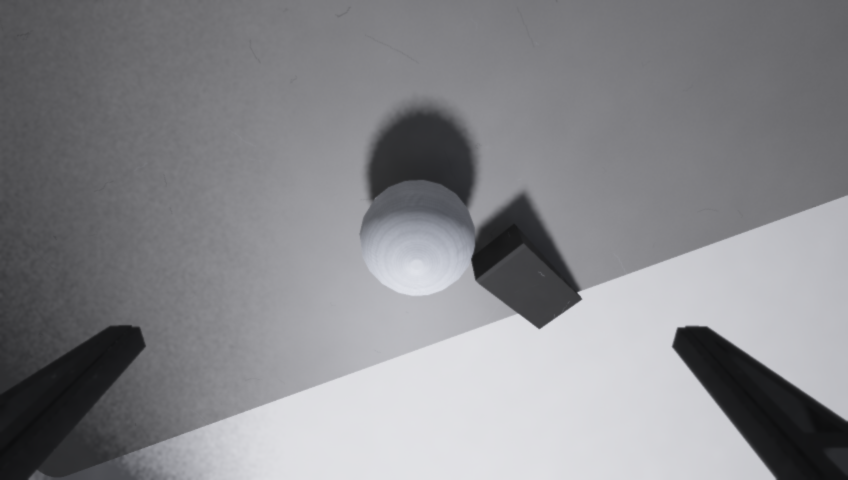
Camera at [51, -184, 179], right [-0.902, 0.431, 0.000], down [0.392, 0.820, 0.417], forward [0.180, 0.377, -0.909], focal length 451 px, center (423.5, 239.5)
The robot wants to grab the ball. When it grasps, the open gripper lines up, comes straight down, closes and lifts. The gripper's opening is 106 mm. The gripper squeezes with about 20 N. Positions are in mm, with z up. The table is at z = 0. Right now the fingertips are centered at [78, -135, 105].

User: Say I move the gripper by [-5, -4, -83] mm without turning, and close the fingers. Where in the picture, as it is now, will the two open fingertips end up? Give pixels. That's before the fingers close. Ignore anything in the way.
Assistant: [277, 183] and [569, 184]

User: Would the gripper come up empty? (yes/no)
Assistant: yes

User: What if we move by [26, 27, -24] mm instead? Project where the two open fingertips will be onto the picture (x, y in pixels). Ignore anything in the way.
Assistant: [183, 388] and [559, 388]

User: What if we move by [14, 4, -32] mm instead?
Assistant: [179, 291] and [566, 291]

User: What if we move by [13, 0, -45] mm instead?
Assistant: [194, 258] and [553, 259]

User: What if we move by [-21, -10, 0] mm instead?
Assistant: [199, 255] and [775, 256]

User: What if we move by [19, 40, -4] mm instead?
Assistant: [196, 472] and [622, 472]

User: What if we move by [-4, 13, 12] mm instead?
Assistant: [172, 420] and [742, 420]

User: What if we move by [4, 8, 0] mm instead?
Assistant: [156, 371] and [663, 372]
